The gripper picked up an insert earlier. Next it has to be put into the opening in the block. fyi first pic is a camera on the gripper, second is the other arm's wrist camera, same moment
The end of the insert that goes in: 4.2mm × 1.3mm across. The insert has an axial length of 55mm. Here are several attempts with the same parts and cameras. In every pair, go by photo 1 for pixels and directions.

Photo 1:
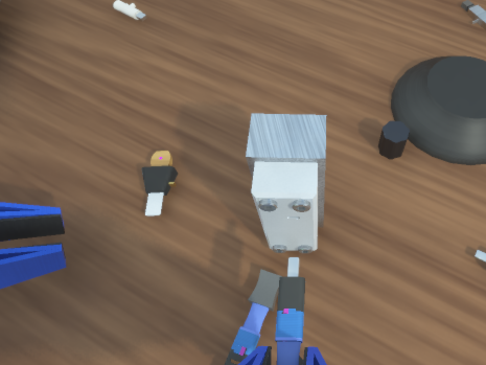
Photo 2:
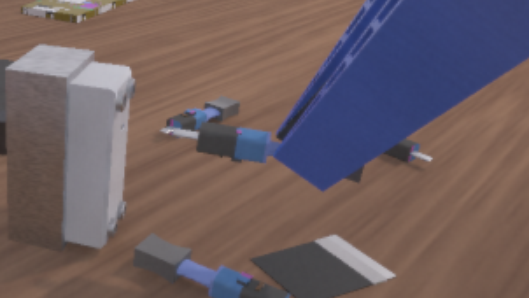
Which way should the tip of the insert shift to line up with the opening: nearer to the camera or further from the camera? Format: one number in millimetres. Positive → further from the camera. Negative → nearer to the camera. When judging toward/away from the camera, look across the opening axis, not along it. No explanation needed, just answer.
+1

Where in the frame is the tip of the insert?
(293, 257)

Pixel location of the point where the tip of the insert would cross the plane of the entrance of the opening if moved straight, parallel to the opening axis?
(296, 216)

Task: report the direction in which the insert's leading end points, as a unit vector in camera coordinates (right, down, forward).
[0.02, -0.88, 0.47]

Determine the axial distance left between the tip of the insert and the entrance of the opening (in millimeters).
17 mm

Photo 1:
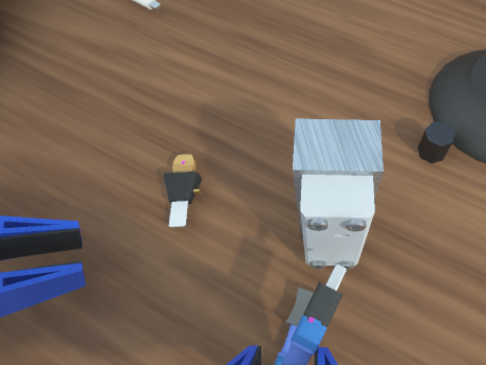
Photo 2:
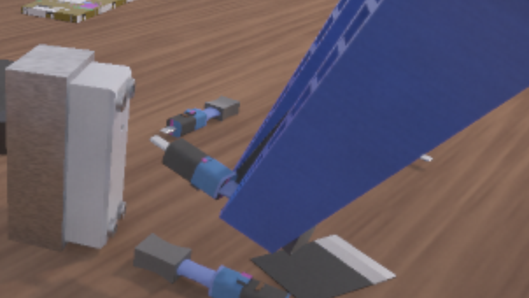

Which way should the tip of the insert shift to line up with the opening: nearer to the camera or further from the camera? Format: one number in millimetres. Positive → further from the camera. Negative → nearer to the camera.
-2

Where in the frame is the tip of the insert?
(341, 266)

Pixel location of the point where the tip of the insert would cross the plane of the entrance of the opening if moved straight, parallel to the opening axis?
(341, 237)

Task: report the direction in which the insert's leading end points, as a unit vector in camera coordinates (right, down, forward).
[0.45, -0.87, 0.21]

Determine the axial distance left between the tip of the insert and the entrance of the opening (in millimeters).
10 mm
